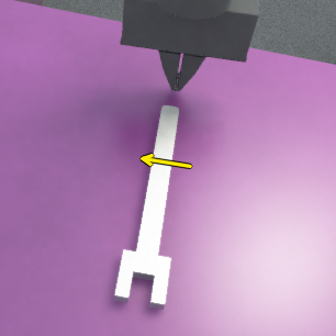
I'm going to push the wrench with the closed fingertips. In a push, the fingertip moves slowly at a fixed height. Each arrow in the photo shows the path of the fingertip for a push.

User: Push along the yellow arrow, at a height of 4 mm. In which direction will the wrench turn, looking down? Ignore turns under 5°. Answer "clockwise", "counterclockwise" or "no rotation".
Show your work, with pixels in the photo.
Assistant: The push goes from (190, 166) to (142, 158).
In the photo, it goes mostly left.
The center of mass is at (155, 202).
The push's line passes above the center of mass.
Pushing left, above the center of mass, turns it counterclockwise.
Answer: counterclockwise
